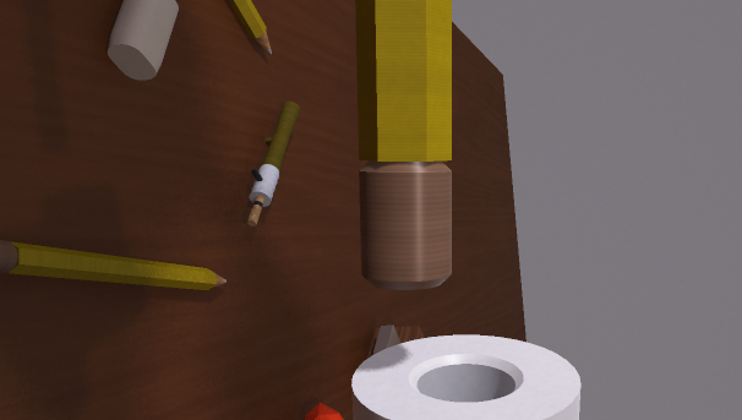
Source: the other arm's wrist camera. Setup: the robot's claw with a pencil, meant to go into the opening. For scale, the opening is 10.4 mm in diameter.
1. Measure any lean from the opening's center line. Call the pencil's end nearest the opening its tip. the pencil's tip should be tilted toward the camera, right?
no

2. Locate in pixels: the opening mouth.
(466, 376)

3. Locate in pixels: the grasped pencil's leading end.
(406, 283)

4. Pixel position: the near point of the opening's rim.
(468, 398)

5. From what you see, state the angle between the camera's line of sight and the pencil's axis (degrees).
79 deg

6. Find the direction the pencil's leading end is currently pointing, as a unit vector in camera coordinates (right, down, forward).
[-0.01, 0.98, 0.20]

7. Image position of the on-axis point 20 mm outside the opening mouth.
(466, 186)

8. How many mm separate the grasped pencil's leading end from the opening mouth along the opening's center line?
10.3 mm

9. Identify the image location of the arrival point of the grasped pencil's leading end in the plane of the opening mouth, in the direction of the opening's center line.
(409, 377)
